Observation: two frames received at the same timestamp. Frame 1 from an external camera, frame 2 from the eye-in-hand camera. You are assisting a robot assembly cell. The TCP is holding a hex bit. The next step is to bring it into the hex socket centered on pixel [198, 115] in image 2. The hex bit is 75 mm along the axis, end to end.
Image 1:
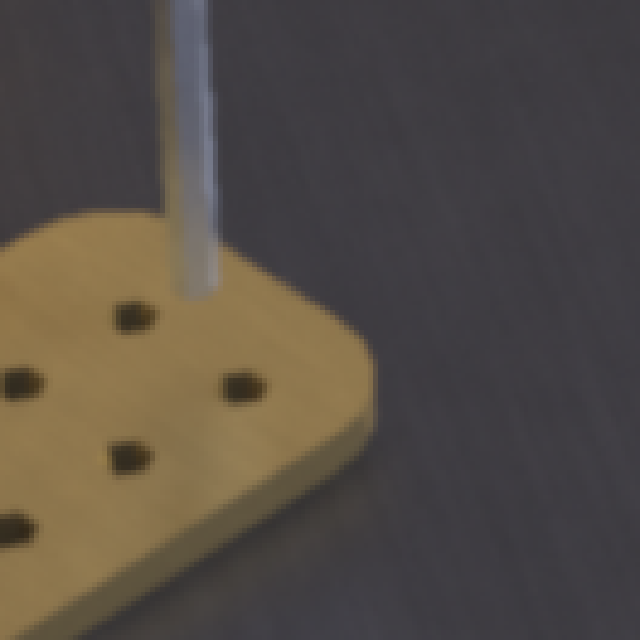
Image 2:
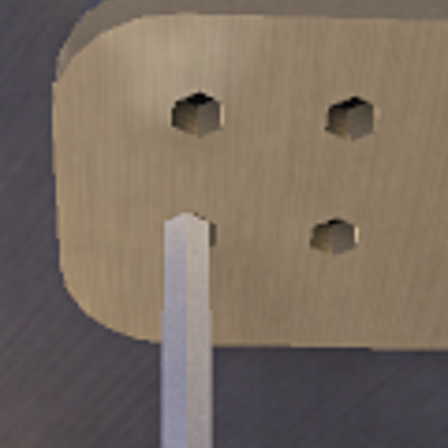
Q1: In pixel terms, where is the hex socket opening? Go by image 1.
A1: (240, 388)

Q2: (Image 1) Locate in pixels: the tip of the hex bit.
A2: (194, 287)

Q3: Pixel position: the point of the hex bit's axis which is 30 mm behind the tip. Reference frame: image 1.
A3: (182, 55)

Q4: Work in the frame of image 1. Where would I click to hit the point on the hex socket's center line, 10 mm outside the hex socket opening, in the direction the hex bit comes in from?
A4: (239, 314)

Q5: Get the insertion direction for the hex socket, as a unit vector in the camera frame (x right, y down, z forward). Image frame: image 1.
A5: [-0.03, 0.83, 0.56]

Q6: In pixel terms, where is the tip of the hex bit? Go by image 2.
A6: (186, 229)

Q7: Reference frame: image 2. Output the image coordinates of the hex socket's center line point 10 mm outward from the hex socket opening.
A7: (198, 181)

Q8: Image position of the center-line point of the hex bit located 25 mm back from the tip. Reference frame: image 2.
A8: (186, 417)

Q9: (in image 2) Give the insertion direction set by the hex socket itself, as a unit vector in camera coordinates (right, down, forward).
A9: [0.01, -0.82, 0.57]

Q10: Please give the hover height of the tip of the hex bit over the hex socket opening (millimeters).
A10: 8.6 mm

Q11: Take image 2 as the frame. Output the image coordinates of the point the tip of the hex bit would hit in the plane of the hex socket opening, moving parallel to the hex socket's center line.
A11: (187, 173)

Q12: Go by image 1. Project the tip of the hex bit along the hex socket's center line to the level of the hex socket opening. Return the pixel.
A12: (196, 350)

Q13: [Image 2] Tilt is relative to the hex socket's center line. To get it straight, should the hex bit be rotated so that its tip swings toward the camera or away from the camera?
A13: Away from the camera

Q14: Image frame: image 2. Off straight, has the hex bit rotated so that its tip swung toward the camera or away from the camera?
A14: Toward the camera

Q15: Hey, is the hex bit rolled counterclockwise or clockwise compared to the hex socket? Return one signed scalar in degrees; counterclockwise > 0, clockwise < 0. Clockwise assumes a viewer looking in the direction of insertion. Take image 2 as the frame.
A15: +1.6

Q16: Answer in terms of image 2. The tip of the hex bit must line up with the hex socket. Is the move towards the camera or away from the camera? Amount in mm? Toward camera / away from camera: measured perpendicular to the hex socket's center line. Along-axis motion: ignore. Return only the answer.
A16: towards, 7.9 mm

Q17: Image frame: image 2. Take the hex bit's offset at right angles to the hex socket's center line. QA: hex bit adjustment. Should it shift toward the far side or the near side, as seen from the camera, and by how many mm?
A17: Near side, 7.9 mm

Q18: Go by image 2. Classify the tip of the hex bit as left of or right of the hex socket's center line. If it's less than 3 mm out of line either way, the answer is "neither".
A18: neither

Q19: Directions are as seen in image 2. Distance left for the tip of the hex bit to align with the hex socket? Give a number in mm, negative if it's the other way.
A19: -1.1
